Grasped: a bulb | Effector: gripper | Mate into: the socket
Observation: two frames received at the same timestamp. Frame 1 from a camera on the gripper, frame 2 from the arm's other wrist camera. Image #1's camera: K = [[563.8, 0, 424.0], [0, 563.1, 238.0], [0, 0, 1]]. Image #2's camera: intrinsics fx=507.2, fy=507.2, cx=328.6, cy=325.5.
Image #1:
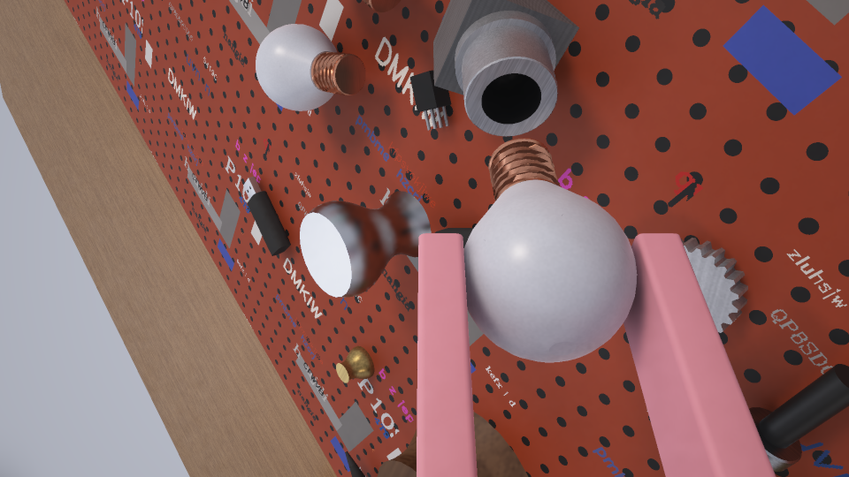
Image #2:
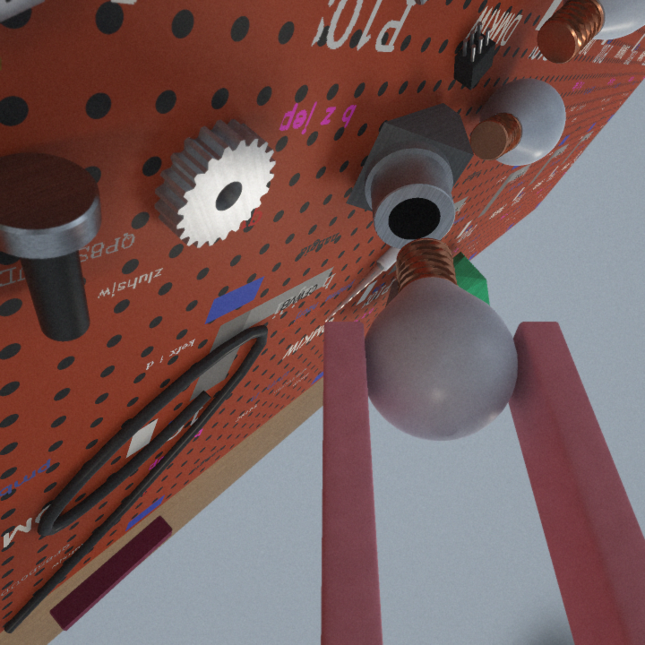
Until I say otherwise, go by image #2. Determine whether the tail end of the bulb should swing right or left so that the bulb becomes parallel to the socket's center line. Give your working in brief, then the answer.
Leading end at (423, 258)
50 mm back along its center line: (441, 400)
If it were straight, that would be at (449, 400)
The difference has a component of 7.8 px left
At about 4.33 px/mm, that's 7.8 / 4.33 = 1.8 mm
Its tail end leans asin(1.8 / 50) = 2° that way, so its leading end points right
Answer: Right
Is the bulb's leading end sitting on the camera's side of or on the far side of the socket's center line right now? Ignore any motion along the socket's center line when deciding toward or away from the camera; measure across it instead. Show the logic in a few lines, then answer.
Image #2: leading end at (423, 258), socket at (414, 219)
Image #1: leading end at (519, 161), socket at (511, 99)
Let g be the gap along the axis, d the offset away from image #2's camera, and s the offset to the right in image #2
s ≈ 0.8 mm
In image #2 it looks 11.8 mm out along the axis: 0.62 g + 0.78 d = 11.8
In image #1 it looks 16.2 mm out along the axis: 0.57 g - 0.82 d + 0.01 s = 16.2
Solving: g = 23.4 mm, d = -3.5 mm
Answer: Camera's side
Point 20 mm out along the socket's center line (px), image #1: (518, 142)
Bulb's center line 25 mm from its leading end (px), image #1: (534, 228)
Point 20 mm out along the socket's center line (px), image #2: (421, 259)
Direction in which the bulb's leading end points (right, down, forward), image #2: [0.04, -0.76, 0.65]
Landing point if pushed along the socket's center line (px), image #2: (415, 210)
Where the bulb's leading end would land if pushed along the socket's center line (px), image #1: (510, 110)
